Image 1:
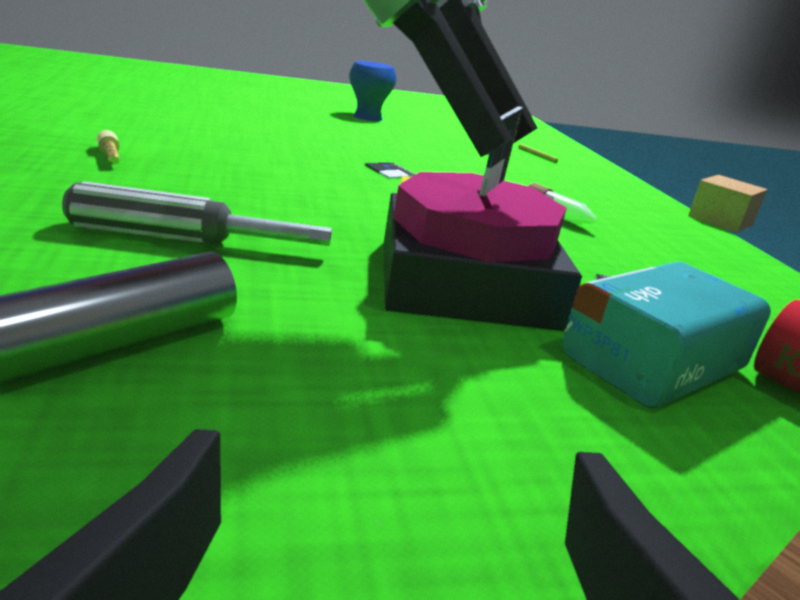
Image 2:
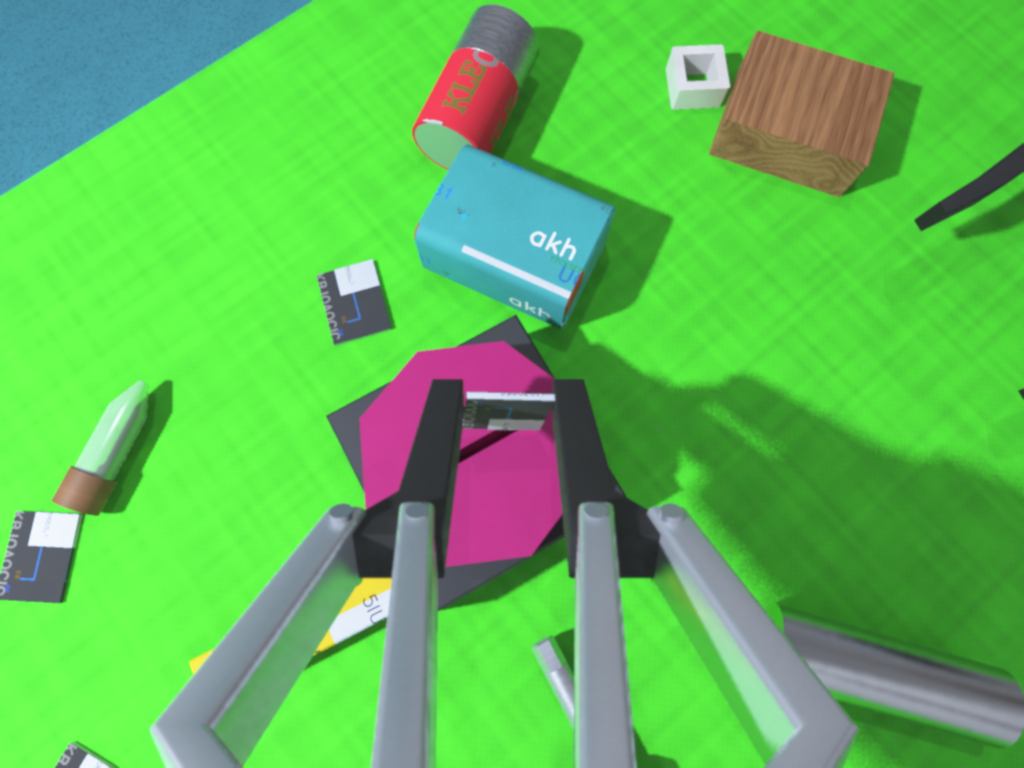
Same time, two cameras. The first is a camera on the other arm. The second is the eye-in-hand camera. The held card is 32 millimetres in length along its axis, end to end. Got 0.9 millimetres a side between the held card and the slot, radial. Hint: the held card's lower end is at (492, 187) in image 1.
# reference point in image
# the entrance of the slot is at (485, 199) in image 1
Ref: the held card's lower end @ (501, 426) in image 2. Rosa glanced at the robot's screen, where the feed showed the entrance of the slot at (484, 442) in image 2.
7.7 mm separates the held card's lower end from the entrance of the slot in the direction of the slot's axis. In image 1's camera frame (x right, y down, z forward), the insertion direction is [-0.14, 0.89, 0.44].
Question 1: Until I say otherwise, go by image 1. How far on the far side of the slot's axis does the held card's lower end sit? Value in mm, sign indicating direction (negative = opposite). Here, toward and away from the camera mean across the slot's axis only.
-6
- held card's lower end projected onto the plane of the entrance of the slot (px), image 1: (488, 204)
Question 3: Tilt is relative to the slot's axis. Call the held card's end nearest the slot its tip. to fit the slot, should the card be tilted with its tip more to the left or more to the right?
right
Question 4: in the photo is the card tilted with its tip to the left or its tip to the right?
left
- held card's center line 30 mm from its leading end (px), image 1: (509, 117)
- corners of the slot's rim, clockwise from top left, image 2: (446, 456), (516, 418), (522, 428), (452, 467)
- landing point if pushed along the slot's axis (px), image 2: (501, 431)
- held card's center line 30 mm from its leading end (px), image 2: (510, 398)
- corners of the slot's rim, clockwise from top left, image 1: (476, 190), (485, 191), (494, 209), (484, 208)
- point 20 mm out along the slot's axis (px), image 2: (482, 430)
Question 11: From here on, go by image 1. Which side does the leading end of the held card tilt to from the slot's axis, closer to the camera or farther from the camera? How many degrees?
farther, 6°
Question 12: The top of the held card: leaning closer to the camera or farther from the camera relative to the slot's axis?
closer
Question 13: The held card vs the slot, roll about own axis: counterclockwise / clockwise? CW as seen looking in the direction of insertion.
clockwise
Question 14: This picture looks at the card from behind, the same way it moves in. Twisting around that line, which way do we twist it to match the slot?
Counterclockwise.
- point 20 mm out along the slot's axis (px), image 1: (494, 154)
